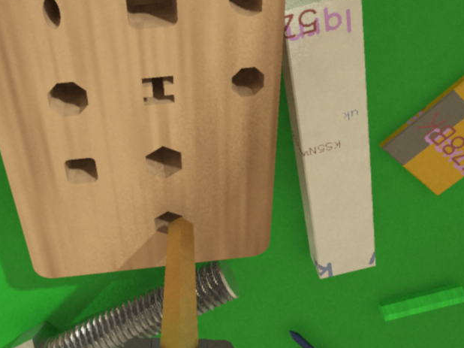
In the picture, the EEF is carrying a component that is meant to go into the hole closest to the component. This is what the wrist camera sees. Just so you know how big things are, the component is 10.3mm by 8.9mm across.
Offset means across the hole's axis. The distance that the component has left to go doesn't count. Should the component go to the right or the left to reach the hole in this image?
The left

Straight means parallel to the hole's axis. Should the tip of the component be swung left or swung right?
It should be swung left.

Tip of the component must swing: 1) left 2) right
1

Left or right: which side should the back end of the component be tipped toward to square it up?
Right

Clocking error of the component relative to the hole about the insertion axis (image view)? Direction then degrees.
CW 4.3 deg

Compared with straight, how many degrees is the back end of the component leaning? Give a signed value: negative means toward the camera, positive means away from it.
-20.2°

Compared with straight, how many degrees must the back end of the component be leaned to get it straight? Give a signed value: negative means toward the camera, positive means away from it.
+20.2°
